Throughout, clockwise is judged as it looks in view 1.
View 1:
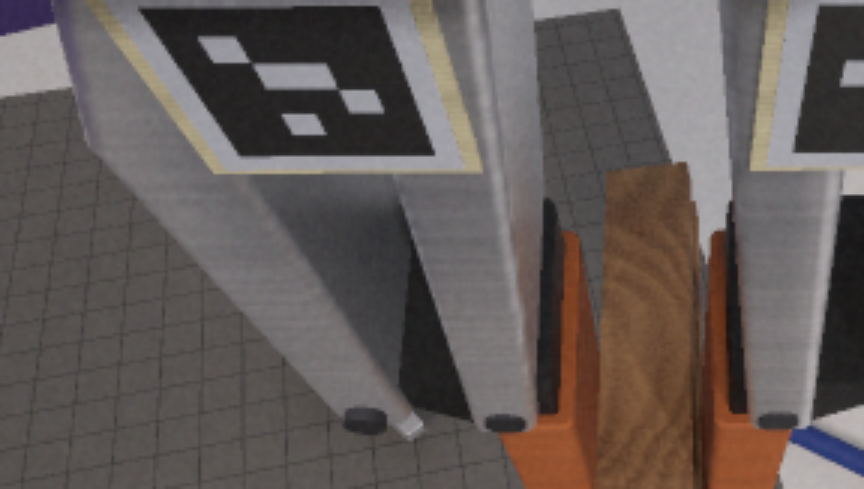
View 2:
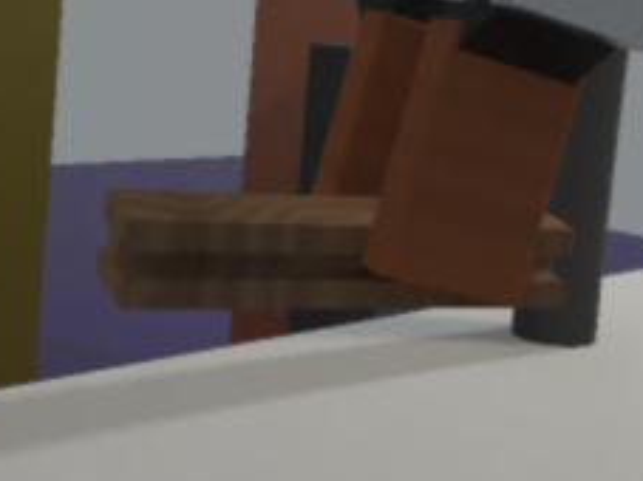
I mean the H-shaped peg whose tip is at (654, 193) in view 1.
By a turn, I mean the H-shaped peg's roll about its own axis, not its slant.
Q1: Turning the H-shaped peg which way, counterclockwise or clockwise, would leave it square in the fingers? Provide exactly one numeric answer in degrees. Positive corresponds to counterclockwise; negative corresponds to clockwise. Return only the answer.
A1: -9
